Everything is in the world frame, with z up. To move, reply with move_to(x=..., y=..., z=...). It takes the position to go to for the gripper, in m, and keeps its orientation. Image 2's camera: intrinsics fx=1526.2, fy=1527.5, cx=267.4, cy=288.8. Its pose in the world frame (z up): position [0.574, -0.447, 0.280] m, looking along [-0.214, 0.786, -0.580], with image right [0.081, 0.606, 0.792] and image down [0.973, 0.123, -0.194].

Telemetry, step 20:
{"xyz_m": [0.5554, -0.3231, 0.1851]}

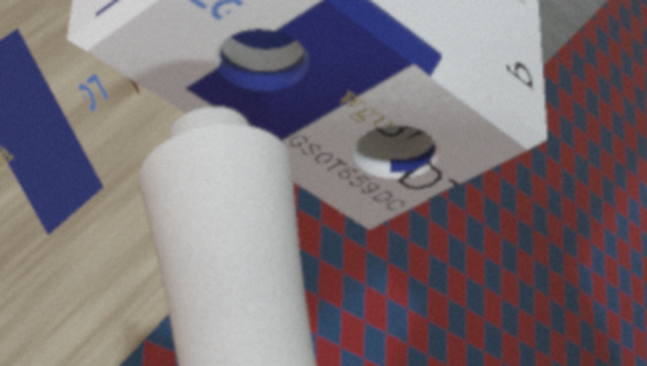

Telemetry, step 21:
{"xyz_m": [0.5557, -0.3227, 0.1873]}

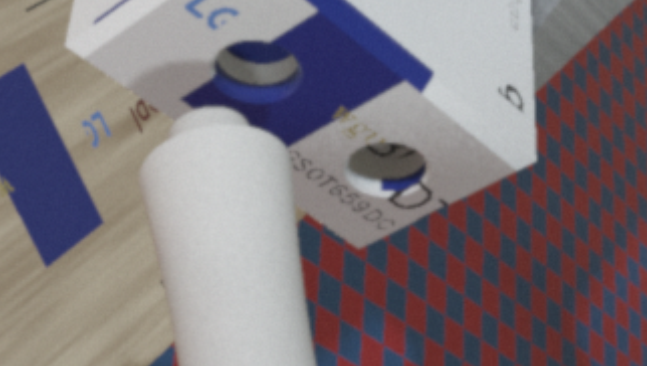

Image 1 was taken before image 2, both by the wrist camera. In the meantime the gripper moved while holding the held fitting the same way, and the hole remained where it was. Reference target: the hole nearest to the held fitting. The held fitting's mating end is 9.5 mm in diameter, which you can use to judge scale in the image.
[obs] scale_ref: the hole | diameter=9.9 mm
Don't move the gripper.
move_to(x=0.5557, y=-0.3227, z=0.1873)
